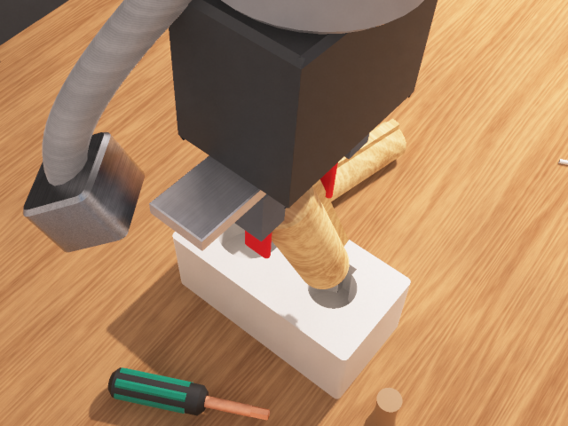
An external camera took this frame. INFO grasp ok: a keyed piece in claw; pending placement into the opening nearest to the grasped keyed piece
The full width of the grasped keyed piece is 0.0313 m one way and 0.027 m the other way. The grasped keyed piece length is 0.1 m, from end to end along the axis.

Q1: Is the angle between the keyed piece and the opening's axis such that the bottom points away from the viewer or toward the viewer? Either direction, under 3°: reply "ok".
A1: away
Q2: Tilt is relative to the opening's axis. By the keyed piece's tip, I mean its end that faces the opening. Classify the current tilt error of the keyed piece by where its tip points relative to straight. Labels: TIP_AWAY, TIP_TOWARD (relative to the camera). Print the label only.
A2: TIP_AWAY
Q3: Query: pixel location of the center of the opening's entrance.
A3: (332, 286)
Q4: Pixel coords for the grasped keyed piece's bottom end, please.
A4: (323, 264)
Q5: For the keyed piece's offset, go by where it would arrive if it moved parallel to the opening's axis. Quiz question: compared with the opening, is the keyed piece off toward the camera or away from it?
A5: Toward it
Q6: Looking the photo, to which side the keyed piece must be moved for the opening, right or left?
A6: Right
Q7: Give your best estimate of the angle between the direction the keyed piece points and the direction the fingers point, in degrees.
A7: 24
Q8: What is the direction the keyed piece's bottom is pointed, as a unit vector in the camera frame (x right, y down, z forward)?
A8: [0.23, 0.33, 0.92]
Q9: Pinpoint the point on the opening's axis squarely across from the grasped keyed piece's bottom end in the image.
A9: (336, 258)
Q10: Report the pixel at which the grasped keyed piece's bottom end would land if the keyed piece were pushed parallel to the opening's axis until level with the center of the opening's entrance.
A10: (320, 292)
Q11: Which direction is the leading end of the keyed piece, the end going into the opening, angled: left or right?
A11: right
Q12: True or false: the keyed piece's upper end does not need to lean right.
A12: false
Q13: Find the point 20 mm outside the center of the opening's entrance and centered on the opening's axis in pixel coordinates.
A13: (334, 267)
